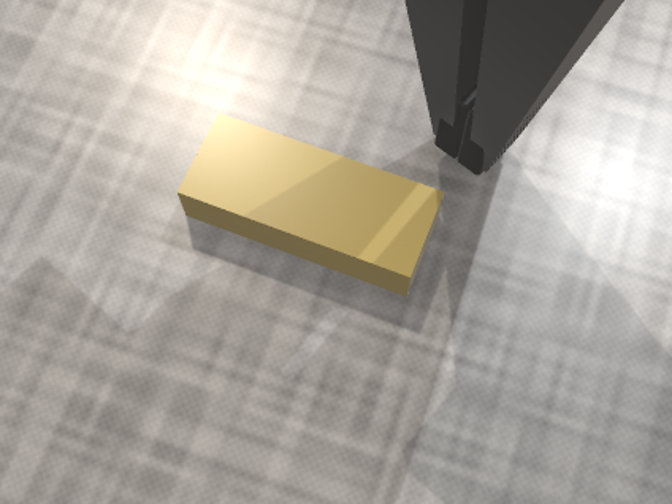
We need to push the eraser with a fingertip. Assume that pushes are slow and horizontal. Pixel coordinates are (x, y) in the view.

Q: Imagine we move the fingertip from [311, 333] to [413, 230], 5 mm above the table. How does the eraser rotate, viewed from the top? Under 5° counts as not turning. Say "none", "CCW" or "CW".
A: CCW
